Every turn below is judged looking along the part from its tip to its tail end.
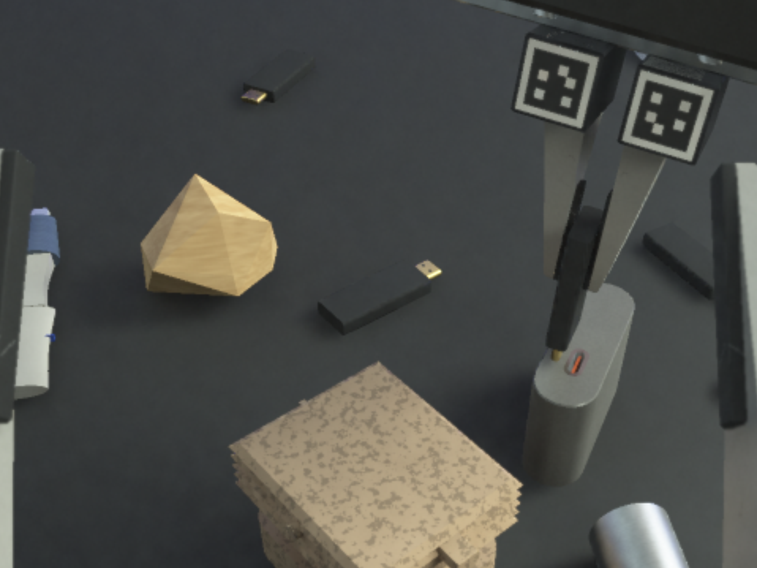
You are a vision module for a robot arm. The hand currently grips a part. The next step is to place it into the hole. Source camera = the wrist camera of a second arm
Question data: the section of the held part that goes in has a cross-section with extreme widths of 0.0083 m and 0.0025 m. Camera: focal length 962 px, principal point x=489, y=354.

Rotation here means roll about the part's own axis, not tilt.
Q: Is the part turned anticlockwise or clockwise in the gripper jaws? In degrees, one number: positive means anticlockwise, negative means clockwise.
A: -1
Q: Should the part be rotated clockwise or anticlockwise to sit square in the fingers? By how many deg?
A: Anticlockwise, 1 deg
